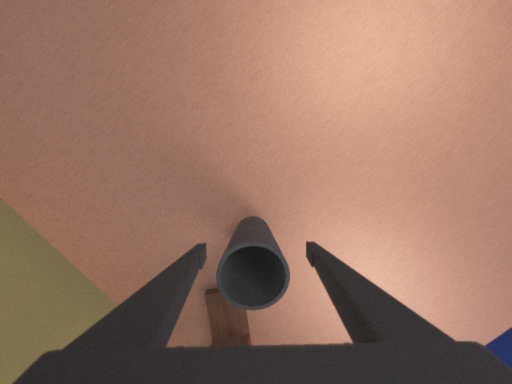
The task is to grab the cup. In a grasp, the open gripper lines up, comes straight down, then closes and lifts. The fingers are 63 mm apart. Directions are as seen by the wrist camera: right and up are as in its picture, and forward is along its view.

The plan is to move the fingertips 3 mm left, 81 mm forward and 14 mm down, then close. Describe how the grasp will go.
It's held firmly, and lifts cleanly.

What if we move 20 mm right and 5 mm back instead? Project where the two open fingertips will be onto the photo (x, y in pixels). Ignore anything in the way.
[238, 252] and [340, 250]

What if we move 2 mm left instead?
[203, 250] and [303, 248]

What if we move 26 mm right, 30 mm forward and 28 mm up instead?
[249, 203] and [332, 202]

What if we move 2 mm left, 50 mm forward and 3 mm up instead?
[216, 232] and [291, 231]
